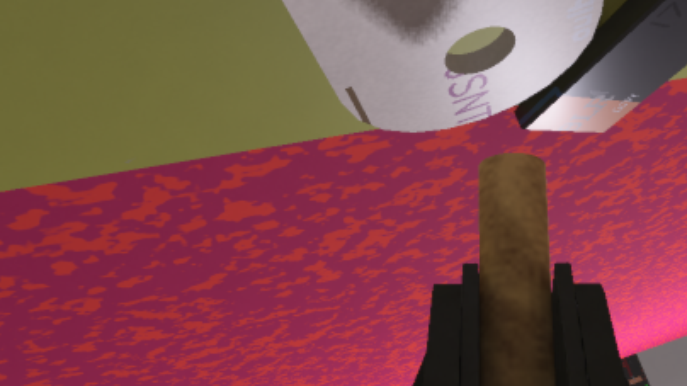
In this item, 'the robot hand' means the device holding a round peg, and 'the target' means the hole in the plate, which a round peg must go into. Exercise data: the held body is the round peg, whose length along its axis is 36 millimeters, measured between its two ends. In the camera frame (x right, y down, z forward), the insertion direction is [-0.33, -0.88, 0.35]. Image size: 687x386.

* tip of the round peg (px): (512, 166)
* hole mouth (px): (480, 51)
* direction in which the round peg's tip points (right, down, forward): [-0.01, -0.93, 0.37]
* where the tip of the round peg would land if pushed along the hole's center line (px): (481, 91)

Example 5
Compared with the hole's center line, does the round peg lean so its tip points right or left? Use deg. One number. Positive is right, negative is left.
19

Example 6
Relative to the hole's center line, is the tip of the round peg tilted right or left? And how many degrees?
right, 19 deg

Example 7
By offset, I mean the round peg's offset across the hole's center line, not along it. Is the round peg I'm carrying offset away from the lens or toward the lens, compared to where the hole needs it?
It's offset away from the lens.

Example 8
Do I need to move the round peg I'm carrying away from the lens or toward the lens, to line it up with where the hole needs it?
I need to move it toward the lens.
